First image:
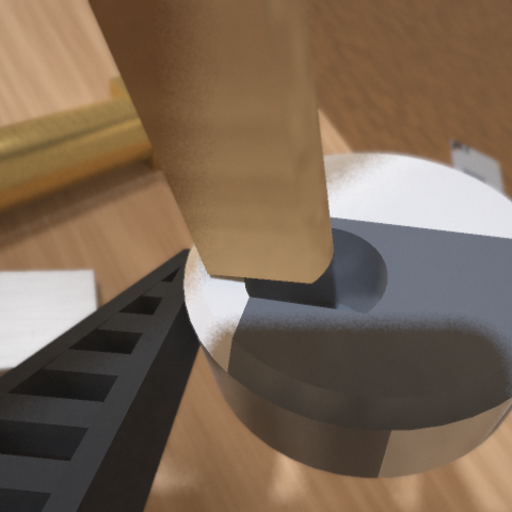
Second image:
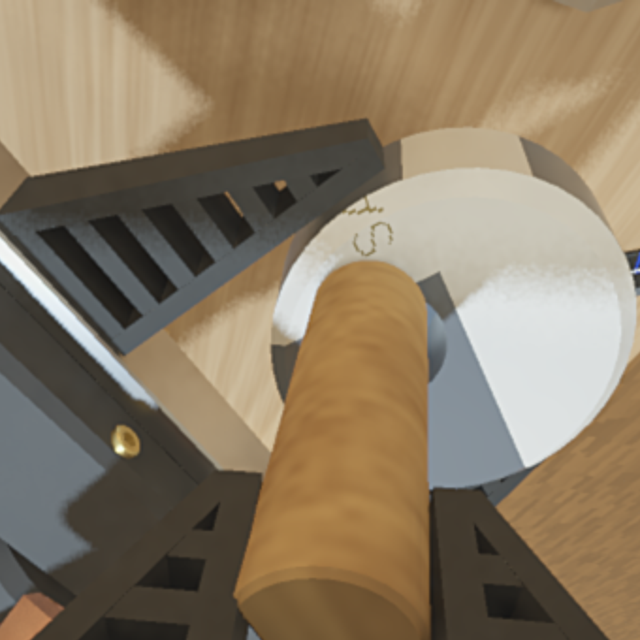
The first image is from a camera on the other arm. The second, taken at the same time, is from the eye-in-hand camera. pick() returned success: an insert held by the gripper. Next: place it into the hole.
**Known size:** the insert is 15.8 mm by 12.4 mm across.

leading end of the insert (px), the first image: [270, 256]
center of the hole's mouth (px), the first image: [316, 272]
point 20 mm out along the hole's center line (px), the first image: [311, 106]
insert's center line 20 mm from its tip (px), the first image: [224, 83]
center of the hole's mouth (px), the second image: [382, 350]
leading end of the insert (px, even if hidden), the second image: [367, 318]
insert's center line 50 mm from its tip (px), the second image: [333, 570]
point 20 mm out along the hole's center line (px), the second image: [382, 438]
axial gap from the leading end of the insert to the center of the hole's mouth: 1.1 mm
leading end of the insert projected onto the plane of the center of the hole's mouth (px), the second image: [367, 314]
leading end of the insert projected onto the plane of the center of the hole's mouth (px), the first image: [271, 263]
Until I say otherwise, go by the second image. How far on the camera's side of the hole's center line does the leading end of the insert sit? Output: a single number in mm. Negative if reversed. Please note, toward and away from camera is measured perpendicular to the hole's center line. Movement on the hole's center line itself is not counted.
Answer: 5.5
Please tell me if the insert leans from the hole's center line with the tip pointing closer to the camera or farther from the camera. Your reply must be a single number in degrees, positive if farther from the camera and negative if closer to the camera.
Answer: 5
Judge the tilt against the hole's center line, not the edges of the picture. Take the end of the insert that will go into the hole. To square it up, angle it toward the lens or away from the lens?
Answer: Toward the lens
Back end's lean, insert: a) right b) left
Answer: b
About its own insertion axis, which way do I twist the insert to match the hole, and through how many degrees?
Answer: Counterclockwise, through 2 degrees.
